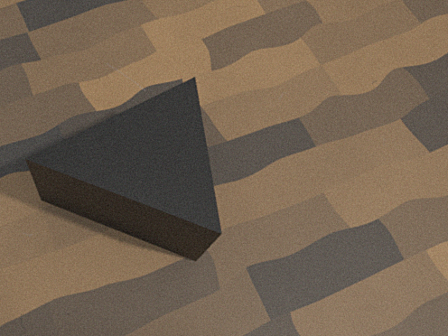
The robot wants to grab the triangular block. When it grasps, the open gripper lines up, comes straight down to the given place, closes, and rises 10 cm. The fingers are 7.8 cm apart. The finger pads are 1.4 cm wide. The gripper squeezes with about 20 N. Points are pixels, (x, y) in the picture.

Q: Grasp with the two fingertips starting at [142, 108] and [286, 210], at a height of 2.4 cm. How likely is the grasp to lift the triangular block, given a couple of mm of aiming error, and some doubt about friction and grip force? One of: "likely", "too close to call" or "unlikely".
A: too close to call
